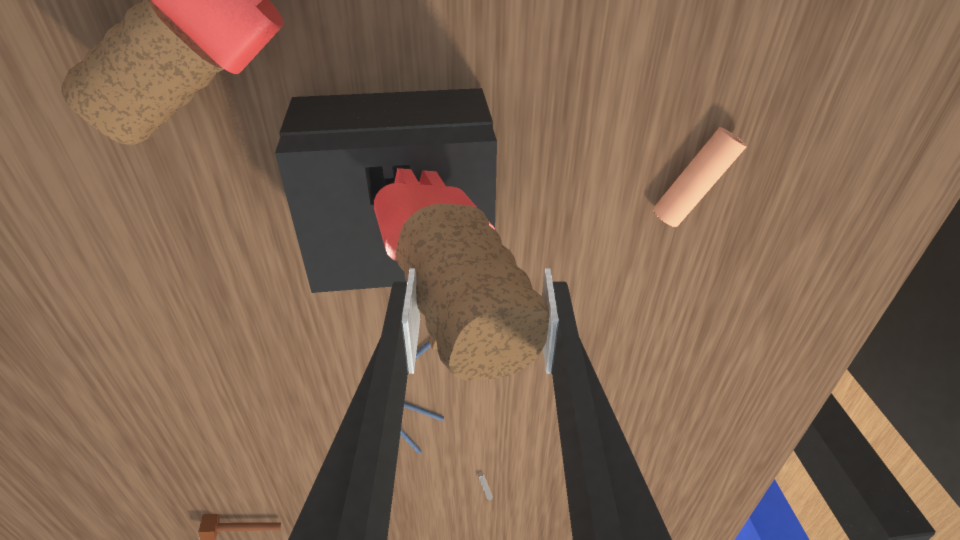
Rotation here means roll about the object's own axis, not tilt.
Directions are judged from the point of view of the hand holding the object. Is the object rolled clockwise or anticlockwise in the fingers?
Clockwise
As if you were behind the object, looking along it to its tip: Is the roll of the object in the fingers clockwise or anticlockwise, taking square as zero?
Clockwise
